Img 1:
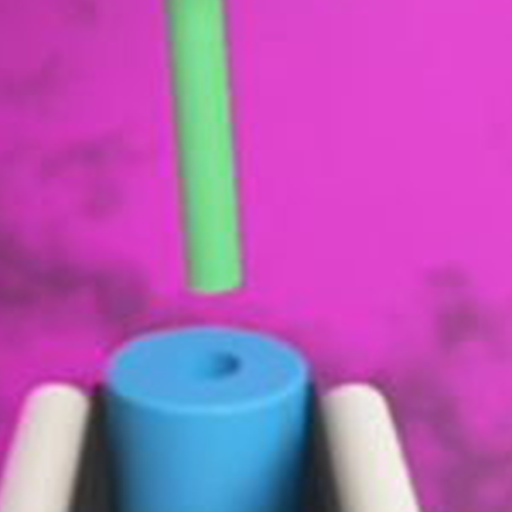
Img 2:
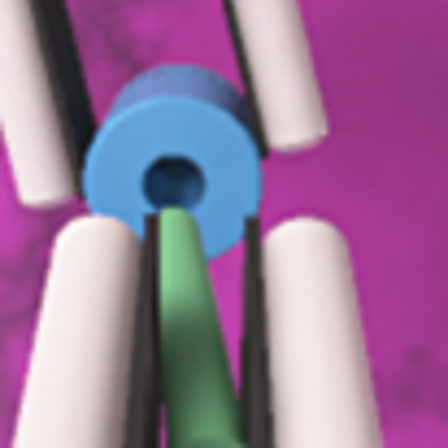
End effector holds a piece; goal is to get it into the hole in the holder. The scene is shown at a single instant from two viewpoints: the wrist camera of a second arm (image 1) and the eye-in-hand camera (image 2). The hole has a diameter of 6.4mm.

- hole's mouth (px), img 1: [204, 364]
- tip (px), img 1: [211, 282]
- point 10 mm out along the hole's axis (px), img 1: [204, 256]
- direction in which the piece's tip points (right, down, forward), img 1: [0.07, 0.99, 0.13]
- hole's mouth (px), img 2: [173, 184]
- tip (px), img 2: [173, 233]
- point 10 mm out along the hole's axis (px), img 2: [169, 209]
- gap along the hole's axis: 6 mm
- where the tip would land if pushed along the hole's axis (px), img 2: [176, 216]
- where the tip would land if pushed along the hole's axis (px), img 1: [210, 349]
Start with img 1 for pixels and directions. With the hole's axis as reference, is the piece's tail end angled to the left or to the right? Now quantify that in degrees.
left, 4°
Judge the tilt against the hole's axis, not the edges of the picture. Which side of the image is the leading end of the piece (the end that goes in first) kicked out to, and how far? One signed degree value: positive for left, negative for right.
-4°
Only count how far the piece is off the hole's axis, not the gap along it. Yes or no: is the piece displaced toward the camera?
No
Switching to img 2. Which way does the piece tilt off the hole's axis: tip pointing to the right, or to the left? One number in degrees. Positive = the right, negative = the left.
-4
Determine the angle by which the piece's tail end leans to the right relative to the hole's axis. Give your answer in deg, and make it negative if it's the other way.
4
